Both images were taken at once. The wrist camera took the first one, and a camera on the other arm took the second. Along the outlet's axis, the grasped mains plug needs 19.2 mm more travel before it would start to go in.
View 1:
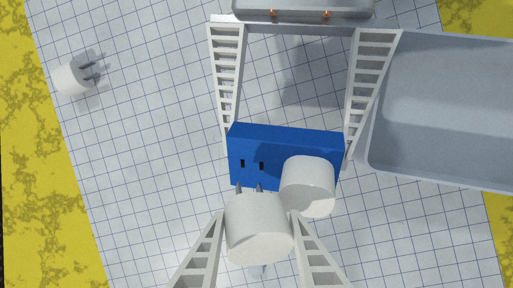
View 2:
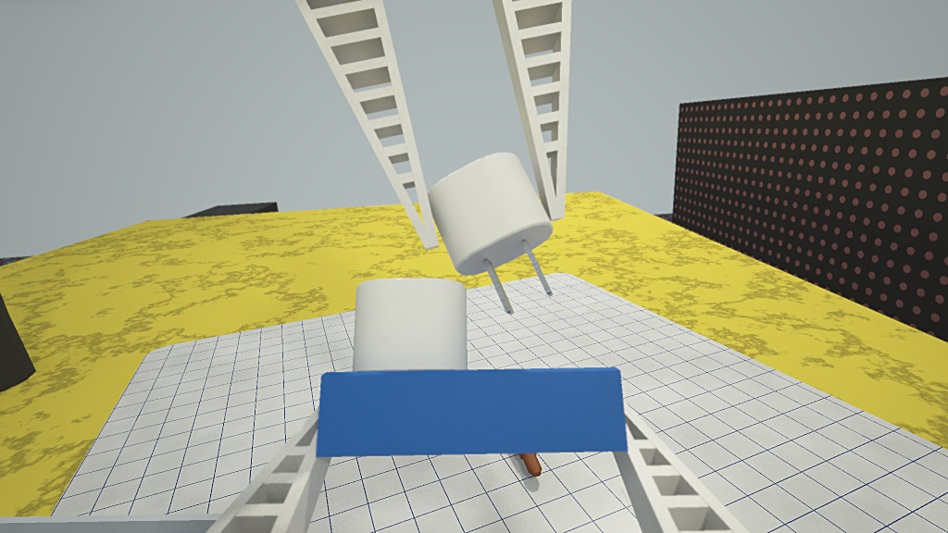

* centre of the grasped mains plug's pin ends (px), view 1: (247, 185)
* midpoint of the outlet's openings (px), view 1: (252, 164)
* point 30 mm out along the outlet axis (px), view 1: (240, 199)
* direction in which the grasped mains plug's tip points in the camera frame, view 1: [-0.18, -0.60, 0.78]
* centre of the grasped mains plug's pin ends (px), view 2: (530, 304)
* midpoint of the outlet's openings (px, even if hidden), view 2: (539, 372)
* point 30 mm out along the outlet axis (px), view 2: (534, 269)
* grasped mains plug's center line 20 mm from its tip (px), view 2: (502, 244)
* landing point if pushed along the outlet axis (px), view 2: (533, 372)
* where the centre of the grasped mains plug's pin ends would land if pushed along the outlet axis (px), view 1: (254, 164)

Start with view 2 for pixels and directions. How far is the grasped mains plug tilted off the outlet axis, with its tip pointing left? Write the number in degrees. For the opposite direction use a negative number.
-22.0

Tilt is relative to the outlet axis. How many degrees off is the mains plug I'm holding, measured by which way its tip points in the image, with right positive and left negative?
22.0°

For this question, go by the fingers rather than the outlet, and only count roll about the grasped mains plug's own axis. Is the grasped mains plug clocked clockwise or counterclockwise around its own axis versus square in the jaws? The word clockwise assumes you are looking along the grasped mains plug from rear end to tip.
clockwise

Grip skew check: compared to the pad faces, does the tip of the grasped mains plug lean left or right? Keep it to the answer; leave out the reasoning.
right

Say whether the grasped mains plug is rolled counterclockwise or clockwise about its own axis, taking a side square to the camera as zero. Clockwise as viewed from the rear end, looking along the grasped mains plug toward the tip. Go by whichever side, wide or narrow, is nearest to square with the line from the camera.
clockwise

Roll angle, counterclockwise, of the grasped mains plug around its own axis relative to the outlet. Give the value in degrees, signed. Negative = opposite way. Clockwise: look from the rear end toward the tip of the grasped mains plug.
-15.6

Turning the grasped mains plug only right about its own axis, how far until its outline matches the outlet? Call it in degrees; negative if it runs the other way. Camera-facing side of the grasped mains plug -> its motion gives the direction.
15.6

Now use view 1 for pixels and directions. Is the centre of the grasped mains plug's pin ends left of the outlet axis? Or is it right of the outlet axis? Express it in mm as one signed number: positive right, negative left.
1.6
